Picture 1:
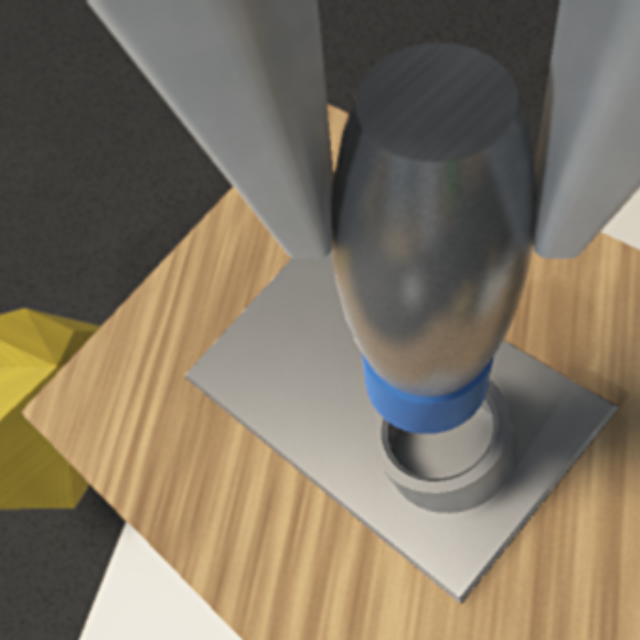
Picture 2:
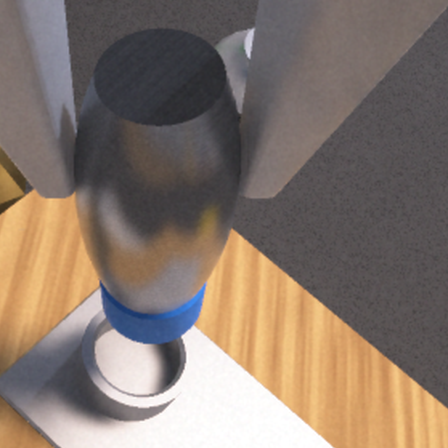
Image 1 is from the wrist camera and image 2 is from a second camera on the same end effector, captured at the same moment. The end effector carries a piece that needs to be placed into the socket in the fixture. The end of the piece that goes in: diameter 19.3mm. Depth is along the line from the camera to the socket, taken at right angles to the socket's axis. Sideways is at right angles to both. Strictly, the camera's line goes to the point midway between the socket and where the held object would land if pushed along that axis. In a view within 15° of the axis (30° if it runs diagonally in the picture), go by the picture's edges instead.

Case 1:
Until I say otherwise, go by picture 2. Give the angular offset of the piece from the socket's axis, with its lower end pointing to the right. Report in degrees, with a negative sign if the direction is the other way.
12

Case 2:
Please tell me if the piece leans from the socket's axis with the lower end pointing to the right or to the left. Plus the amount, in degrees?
Right, 12°

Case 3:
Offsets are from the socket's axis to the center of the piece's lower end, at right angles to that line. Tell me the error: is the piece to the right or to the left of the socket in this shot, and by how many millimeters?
To the left, 3 millimeters

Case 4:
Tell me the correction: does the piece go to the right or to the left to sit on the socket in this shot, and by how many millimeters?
To the right, 3 millimeters
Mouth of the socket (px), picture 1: (438, 425)
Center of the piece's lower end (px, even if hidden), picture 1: (426, 381)
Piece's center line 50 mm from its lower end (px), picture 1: (434, 140)
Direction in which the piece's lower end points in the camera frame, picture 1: [0.06, 0.40, 0.92]
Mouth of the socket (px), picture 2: (139, 351)
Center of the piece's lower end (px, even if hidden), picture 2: (151, 301)
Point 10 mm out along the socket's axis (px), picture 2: (149, 333)
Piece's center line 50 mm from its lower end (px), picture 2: (158, 107)
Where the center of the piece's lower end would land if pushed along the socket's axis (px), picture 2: (129, 342)
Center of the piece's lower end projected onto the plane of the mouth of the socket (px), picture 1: (450, 433)
